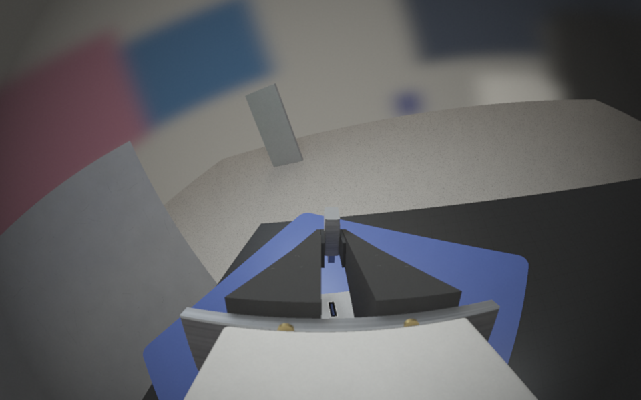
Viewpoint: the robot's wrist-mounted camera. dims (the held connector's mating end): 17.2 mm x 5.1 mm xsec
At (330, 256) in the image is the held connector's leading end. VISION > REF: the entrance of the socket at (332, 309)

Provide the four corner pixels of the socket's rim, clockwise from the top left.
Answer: (327, 302), (333, 301), (337, 316), (330, 316)
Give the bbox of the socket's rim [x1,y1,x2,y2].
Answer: [327, 301, 337, 316]
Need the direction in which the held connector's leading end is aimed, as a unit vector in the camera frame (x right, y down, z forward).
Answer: [0.00, 0.92, 0.38]
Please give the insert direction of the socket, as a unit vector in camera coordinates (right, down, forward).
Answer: [-0.01, 0.90, 0.44]
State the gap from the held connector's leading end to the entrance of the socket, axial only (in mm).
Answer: 62 mm
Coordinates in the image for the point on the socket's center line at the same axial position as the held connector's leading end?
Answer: (335, 259)
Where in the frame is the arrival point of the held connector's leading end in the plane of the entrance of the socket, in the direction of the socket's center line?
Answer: (328, 306)
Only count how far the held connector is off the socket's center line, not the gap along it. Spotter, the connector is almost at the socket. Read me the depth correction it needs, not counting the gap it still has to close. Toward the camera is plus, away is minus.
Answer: +3 mm
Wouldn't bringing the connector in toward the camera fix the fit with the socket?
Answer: Yes
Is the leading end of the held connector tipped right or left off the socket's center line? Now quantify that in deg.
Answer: Right, 1 degree
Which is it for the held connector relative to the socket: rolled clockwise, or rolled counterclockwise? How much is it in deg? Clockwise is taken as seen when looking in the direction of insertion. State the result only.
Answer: Clockwise, 7 degrees
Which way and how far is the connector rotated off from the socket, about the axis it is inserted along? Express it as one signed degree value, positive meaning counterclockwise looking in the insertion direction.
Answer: -7°
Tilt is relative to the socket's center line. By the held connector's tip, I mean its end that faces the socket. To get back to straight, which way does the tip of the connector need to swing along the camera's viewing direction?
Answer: Away from the camera
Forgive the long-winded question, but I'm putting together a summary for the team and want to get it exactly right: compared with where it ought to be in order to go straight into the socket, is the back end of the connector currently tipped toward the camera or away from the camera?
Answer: Away
